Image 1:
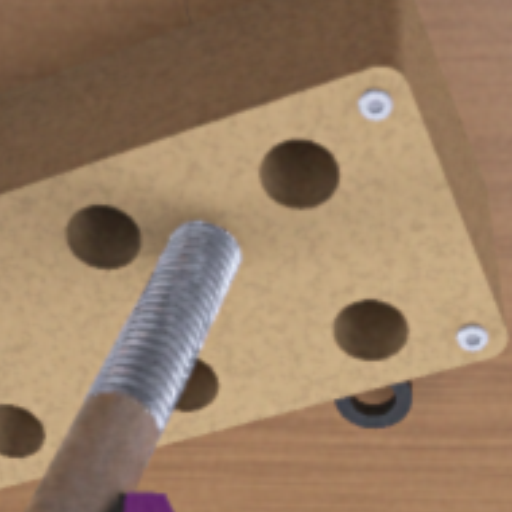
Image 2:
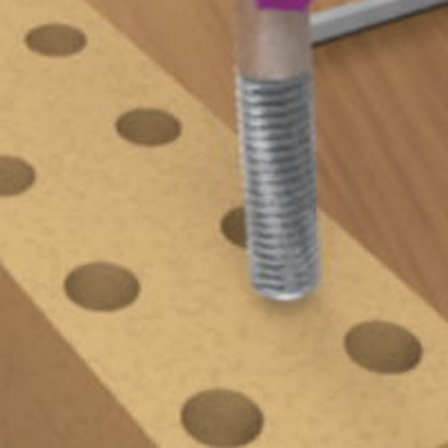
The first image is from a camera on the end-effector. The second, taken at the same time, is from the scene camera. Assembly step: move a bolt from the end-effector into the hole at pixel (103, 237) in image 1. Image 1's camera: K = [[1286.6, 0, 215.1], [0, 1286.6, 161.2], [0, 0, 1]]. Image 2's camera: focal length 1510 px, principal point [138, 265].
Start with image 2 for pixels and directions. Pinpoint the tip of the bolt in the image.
[284, 283]
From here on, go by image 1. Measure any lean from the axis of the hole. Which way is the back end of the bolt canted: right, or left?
It's canted left.
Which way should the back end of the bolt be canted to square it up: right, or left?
It should be canted right.
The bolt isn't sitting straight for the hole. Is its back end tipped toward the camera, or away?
Away
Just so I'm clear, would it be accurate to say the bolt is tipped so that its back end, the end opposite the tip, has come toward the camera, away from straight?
No
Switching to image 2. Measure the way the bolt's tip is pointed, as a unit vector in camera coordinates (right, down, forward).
[0.09, 0.86, 0.51]
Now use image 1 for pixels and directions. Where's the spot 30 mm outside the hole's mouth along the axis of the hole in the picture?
[64, 348]
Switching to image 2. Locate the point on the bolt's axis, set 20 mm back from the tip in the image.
[279, 175]
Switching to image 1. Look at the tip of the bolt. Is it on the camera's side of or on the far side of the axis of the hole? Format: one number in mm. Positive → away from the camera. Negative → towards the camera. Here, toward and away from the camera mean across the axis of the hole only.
-5.2
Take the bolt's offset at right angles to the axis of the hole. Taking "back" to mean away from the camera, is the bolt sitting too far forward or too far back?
too far forward
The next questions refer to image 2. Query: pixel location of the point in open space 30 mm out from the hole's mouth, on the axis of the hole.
[275, 84]
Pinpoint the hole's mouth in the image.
[256, 227]
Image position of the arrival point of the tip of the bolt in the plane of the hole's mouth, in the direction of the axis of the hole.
[283, 293]
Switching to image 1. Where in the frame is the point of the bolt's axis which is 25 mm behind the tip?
[155, 352]
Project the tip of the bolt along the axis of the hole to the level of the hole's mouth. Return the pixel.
[208, 240]
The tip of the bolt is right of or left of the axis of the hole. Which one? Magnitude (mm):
16.6 mm right
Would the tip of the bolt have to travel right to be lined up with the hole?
No
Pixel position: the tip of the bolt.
[207, 247]
